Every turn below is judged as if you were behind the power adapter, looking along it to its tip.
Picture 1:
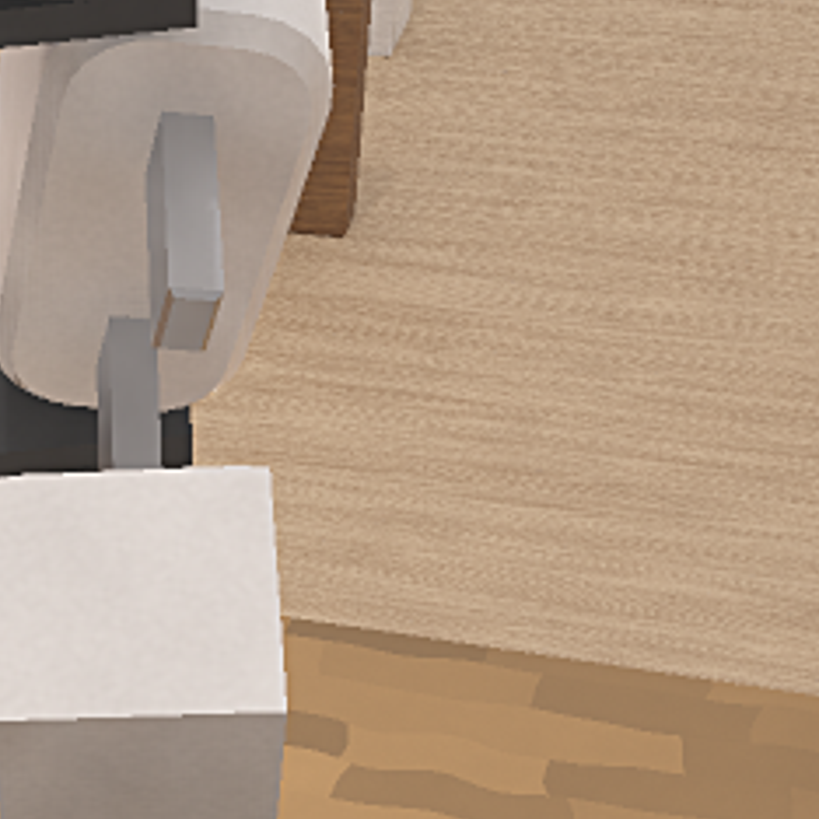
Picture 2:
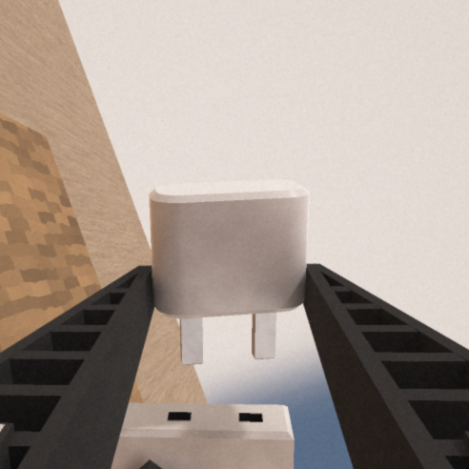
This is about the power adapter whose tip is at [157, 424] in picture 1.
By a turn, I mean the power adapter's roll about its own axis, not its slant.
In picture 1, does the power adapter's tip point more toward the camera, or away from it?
toward
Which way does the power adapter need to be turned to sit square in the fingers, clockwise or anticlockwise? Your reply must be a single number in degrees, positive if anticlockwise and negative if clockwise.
-12
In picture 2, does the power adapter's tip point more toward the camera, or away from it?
away
